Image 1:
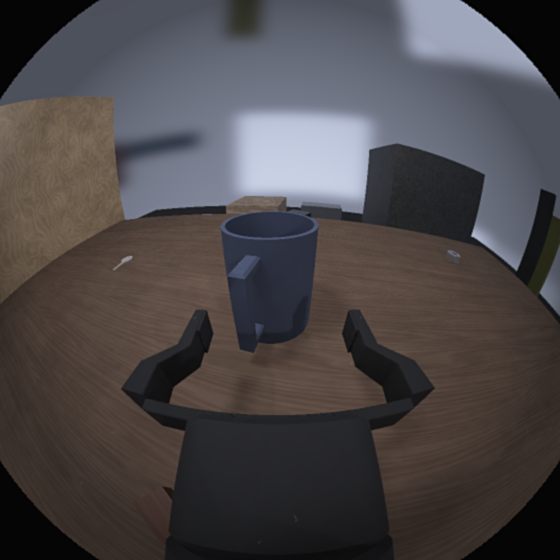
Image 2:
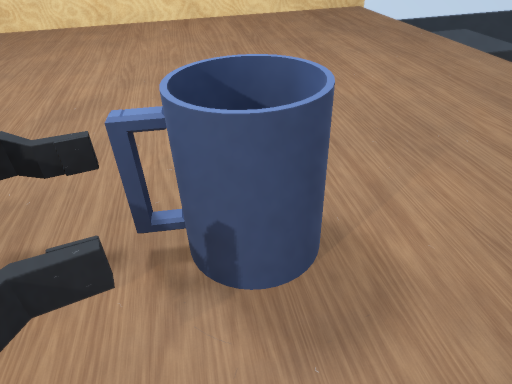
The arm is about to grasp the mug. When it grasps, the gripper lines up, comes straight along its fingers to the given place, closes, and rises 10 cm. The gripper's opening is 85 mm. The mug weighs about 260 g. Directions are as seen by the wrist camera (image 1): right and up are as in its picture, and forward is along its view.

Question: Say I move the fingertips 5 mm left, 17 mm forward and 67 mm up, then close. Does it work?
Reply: No.

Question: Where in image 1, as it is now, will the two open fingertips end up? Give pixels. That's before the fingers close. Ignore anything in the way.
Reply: (211, 224) and (329, 223)

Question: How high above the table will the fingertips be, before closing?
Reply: 112 mm

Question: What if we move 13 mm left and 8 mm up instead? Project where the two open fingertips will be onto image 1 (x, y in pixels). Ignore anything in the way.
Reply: (191, 309) and (325, 310)

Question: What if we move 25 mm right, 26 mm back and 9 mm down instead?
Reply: (242, 350) and (398, 343)

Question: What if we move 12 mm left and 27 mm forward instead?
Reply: (207, 314) and (319, 315)

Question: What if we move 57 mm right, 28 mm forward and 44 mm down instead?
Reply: (297, 369) and (392, 360)

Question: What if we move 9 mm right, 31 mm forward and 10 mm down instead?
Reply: (235, 326) and (343, 325)

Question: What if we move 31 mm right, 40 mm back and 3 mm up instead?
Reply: (249, 336) and (422, 327)

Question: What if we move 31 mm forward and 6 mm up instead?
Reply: (223, 306) and (332, 306)

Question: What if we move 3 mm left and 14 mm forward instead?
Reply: (212, 318) and (334, 318)
